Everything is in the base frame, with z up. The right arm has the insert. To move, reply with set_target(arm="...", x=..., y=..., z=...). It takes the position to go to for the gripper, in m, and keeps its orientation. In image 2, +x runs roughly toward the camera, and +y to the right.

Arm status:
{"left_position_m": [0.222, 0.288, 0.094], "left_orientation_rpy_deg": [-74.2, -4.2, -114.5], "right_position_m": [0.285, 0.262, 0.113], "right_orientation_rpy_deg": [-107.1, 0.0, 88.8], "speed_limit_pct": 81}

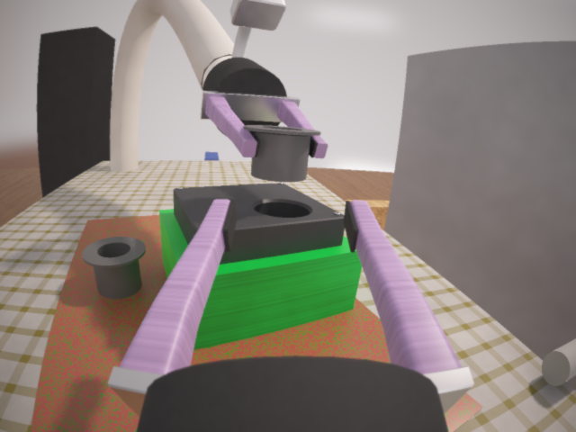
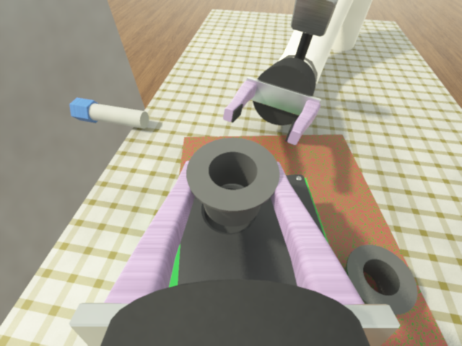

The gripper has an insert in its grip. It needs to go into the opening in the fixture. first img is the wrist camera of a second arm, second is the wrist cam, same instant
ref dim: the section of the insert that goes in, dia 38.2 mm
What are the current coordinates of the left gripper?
[0.222, 0.288, 0.094]
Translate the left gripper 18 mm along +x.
set_target(arm="left", x=0.240, y=0.288, z=0.094)
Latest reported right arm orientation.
[-107.1, 0.0, 88.8]
